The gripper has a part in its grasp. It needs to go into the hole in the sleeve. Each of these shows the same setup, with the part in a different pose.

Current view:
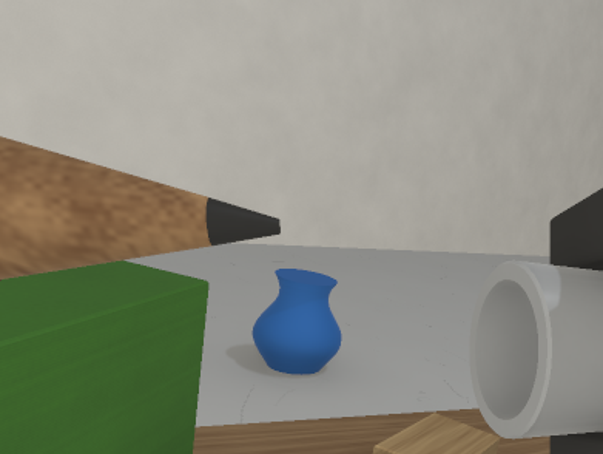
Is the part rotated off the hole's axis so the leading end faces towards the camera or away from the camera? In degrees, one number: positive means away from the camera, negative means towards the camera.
-12

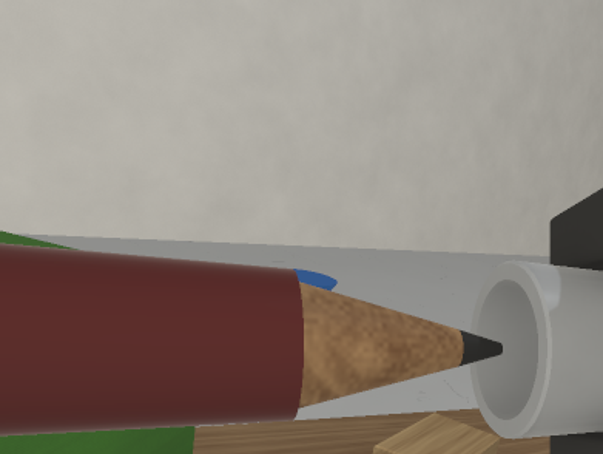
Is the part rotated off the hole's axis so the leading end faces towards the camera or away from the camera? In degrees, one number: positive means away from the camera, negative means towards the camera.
0

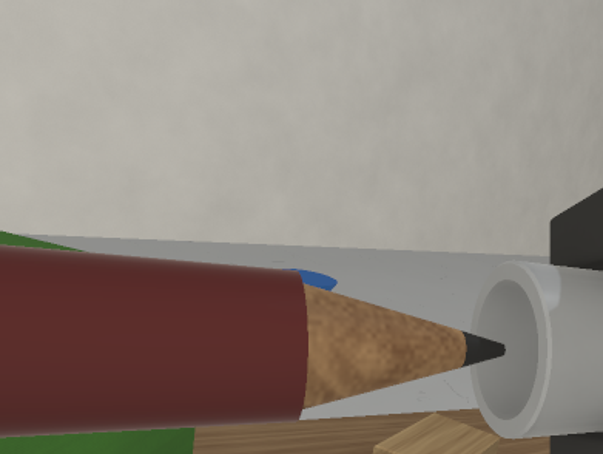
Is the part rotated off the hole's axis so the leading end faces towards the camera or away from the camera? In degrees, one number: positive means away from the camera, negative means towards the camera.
0

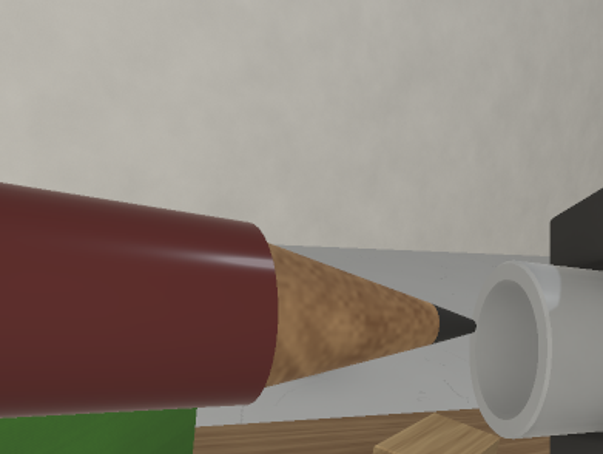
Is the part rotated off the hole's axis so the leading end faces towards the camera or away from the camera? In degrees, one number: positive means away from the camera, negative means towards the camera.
13

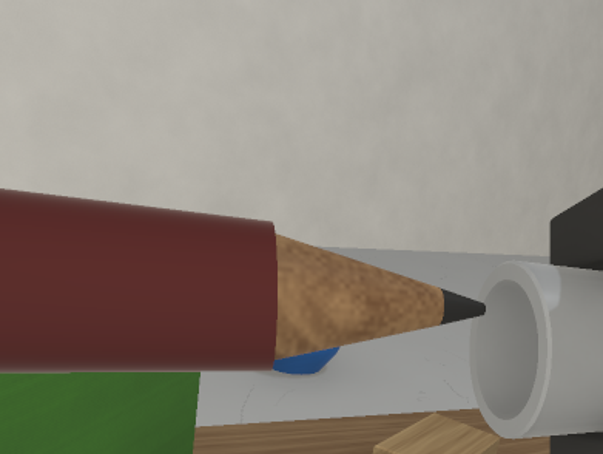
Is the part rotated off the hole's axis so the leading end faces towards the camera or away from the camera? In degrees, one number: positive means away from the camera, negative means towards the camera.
-2

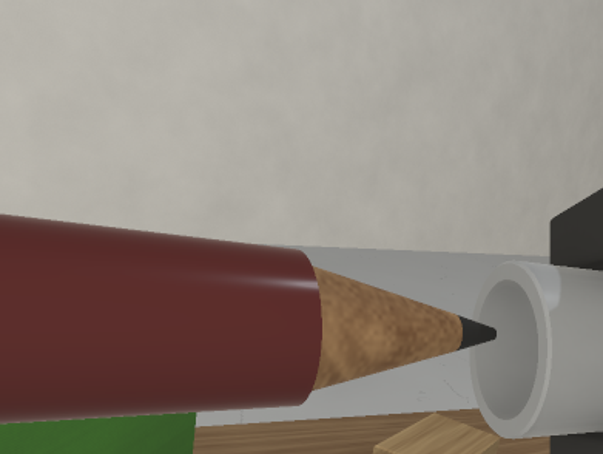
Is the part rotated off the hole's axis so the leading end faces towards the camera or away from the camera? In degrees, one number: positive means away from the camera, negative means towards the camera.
9

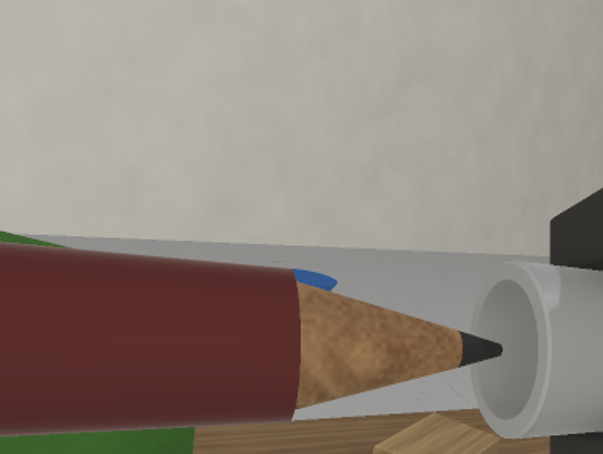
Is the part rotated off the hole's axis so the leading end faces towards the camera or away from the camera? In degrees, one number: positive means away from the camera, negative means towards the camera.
0

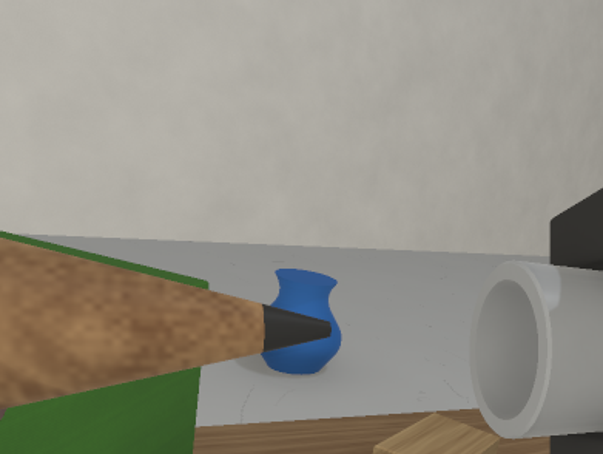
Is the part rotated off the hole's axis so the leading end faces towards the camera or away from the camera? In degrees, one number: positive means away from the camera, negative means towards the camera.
-1
